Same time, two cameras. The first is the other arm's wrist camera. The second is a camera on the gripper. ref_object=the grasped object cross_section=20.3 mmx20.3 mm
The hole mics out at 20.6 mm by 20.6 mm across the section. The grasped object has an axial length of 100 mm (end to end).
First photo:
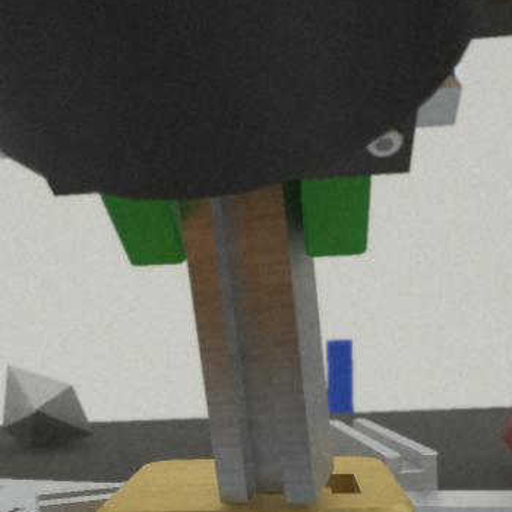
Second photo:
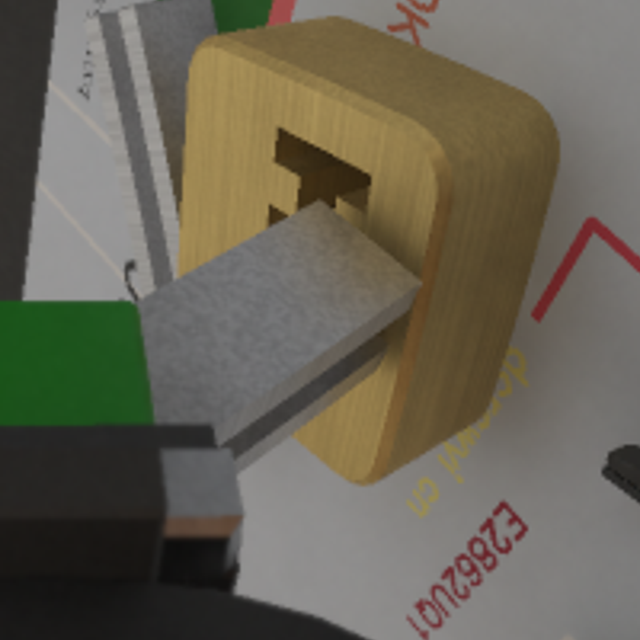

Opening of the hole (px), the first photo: [312, 483]
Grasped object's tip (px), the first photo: [279, 488]
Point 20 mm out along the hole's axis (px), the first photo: [310, 398]
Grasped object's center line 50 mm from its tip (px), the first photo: [252, 253]
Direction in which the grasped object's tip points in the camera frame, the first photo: [0.13, 0.97, 0.22]
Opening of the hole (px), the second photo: [315, 208]
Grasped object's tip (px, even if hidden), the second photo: [352, 284]
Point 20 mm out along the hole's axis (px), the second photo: [220, 240]
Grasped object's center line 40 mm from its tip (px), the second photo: [167, 406]
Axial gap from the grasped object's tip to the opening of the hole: 1.9 mm
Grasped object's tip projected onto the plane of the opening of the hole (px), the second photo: [360, 281]
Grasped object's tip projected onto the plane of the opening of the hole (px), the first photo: [280, 496]
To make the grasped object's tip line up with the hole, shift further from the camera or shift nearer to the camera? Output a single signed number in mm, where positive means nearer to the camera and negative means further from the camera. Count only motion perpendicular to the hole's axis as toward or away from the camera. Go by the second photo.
-4.0
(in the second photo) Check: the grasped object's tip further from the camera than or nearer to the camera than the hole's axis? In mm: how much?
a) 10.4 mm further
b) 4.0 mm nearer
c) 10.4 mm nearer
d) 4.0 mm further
b
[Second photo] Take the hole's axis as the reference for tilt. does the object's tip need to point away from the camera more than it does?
no
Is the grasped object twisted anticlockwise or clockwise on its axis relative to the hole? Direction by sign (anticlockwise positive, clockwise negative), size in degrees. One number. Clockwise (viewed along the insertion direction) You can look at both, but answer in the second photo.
-14
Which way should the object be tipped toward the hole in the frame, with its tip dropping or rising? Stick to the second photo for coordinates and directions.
dropping
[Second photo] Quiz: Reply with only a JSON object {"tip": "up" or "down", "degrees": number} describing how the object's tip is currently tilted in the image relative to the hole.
{"tip": "up", "degrees": 8}
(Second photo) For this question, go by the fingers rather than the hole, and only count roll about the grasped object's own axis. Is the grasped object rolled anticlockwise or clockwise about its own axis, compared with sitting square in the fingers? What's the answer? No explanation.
Clockwise
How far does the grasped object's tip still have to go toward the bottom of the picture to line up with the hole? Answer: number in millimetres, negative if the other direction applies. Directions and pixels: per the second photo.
-13.2
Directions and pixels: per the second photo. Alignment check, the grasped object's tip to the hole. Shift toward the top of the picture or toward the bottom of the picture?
Up
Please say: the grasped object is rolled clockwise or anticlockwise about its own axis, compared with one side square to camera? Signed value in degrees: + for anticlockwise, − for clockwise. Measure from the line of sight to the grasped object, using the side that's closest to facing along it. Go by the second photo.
24
